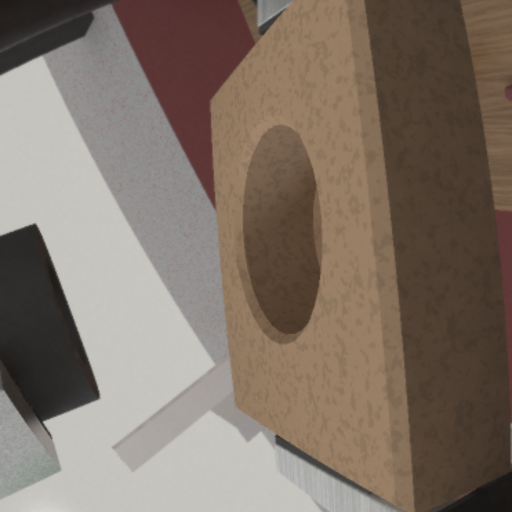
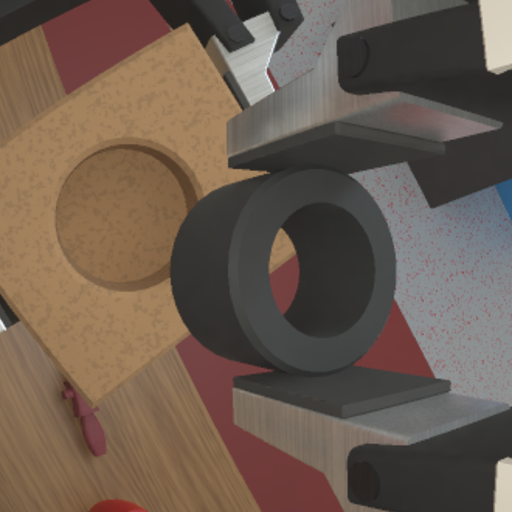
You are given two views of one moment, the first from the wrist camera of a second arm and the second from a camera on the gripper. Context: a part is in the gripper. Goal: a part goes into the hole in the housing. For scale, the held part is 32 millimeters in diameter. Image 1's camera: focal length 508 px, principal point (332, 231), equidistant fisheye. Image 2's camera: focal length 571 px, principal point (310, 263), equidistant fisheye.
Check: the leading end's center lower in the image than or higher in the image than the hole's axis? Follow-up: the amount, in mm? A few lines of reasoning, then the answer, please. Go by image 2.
Leading end at (253, 271), hole at (128, 218)
Gap along the axis ≈ 32.5 mm
Pushed straight in, it lands at (209, 253)
Its miss has a component of 38.5 px toward the bottom of the picture
Scale that way ≈ 4.44 px/mm
Offset = 38.5 / 4.44 = 8.7 mm
Final answer: lower, 8.7 mm
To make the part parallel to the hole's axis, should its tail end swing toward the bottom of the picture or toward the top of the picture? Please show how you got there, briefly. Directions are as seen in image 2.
Leading end at (253, 271)
20 mm back along its center line: (325, 270)
If it were straight, that would be at (296, 289)
The difference has a component of 16.7 px toward the top of the picture
At about 6.78 px/mm, that's 16.7 / 6.78 = 2.5 mm
Its tail end leans asin(2.5 / 20) = 7° that way, so its leading end points toward the bottom of the picture
Final answer: down
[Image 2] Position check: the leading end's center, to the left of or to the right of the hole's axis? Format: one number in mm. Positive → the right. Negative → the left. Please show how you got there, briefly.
Leading end at (253, 271), hole at (128, 218)
Gap along the axis ≈ 32.5 mm
Pushed straight in, it lands at (209, 253)
Its miss has a component of 79.6 px to the right
Scale that way ≈ 4.35 px/mm
Offset = 79.6 / 4.35 = 18.3 mm
Final answer: 18.3
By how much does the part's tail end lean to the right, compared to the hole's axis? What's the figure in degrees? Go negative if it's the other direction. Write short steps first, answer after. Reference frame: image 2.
Leading end at (253, 271)
20 mm back along its center line: (325, 270)
If it were straight, that would be at (296, 289)
The difference has a component of 30.4 px to the right
At about 6.29 px/mm, that's 30.4 / 6.29 = 4.8 mm
Its tail end leans asin(4.8 / 20) = 14° that way, so its leading end points to the left
Final answer: 14
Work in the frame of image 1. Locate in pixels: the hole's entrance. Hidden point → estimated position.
(268, 230)
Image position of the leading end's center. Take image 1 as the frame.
(65, 311)
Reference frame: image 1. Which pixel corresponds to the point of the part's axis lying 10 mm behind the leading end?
(14, 331)
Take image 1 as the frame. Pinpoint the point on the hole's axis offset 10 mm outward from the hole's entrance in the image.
(207, 233)
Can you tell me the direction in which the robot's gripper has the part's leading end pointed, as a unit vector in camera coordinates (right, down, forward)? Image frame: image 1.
[0.83, -0.32, 0.46]
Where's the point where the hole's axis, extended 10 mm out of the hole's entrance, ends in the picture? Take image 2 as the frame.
(133, 220)
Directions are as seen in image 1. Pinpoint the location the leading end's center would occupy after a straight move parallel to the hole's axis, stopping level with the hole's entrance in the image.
(240, 296)
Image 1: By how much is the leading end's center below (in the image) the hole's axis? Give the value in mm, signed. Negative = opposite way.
10.9
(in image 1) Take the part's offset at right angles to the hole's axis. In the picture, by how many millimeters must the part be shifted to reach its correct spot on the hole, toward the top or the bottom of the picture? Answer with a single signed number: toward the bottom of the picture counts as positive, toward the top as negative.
-10.9 mm
